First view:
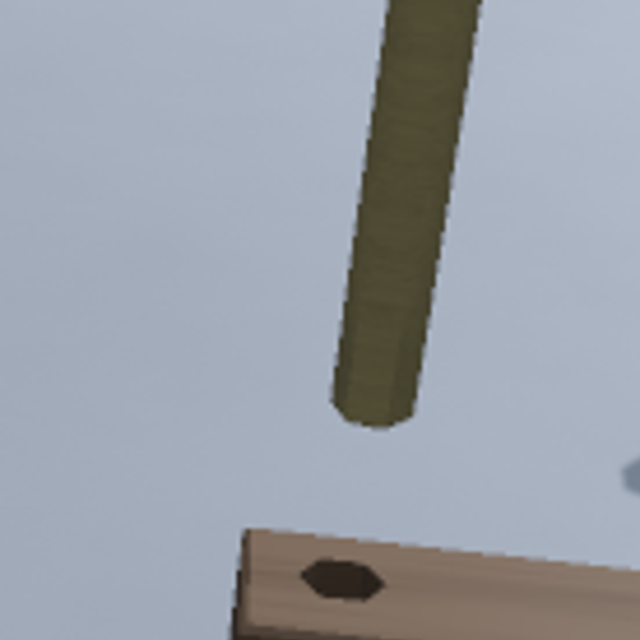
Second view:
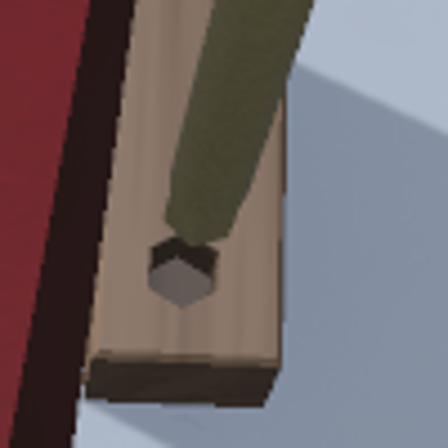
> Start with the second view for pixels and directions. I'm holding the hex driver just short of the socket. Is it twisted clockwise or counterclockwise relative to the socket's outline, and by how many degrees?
Clockwise, 12 degrees.
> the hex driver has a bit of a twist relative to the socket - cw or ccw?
cw
